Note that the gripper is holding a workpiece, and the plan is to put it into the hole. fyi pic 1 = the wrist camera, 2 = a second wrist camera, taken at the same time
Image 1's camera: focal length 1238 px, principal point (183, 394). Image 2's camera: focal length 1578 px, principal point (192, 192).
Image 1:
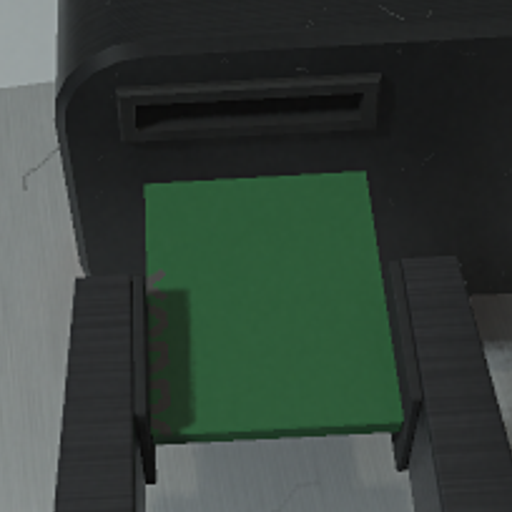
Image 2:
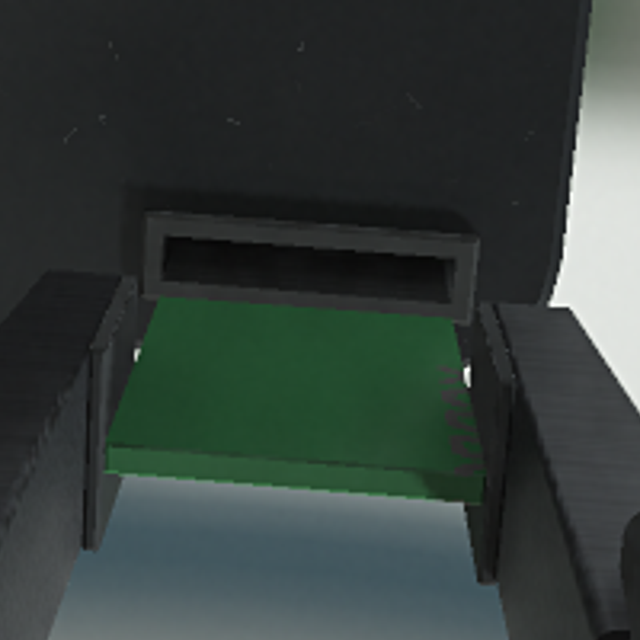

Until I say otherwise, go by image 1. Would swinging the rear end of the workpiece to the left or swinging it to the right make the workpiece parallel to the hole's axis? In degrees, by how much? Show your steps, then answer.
Leading end at (254, 182)
30 mm back along its center line: (275, 416)
If it were straight, that would be at (275, 416)
The difference has a component of 0.0 px to the right
At about 10.42 px/mm, that's 0.0 / 10.42 = 0.0 mm
Its rear end leans asin(0.0 / 30) = 0° that way
Final answer: 0°

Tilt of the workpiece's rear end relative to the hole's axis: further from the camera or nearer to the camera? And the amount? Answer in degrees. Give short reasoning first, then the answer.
Leading end at (254, 182)
30 mm back along its center line: (275, 416)
If it were straight, that would be at (275, 416)
The difference has a component of 0.0 px nearer to the camera
At about 5.41 px/mm, that's 0.0 / 5.41 = 0.0 mm
Its rear end leans asin(0.0 / 30) = 0° that way
Final answer: 0°

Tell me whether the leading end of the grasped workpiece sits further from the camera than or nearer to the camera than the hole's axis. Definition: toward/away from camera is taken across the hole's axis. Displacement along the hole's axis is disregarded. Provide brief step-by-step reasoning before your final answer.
Image 1: leading end at (254, 182), hole at (248, 113)
Image 2: leading end at (303, 318), hole at (306, 269)
Let g be the gap along the axis, d the offset away from image 1's camera, and s the offset to the right in image 1
s ≈ 0.0 mm
In image 1 it looks 7.5 mm out along the axis: 0.7 g + 0.71 d = 7.5
In image 2 it looks 4.0 mm out along the axis: 0.28 g - 0.96 d + 0.06 s = 4.0
Solving: g = 11.5 mm, d = -0.8 mm
Final answer: Nearer

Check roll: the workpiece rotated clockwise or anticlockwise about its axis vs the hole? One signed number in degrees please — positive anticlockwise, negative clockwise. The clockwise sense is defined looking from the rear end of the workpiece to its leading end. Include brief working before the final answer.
Across its leading end, its midline runs from (145, 189) to (364, 176)
Matched to the hole, that would run from (145, 188) to (364, 177)
So it's rolled about 0°
Final answer: 0
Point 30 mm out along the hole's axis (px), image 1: (267, 324)
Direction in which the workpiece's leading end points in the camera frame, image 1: [-0.03, -0.84, 0.54]
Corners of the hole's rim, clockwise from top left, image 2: (162, 235), (456, 258), (451, 304), (160, 280)
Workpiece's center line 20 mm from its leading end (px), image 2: (297, 405)
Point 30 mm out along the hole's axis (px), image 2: (298, 386)
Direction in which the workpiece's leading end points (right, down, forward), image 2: [0.09, -0.23, 0.97]
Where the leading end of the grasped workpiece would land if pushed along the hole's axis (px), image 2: (306, 279)
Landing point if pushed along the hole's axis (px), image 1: (248, 107)

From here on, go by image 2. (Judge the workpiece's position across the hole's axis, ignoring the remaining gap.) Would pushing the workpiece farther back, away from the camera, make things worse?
Yes
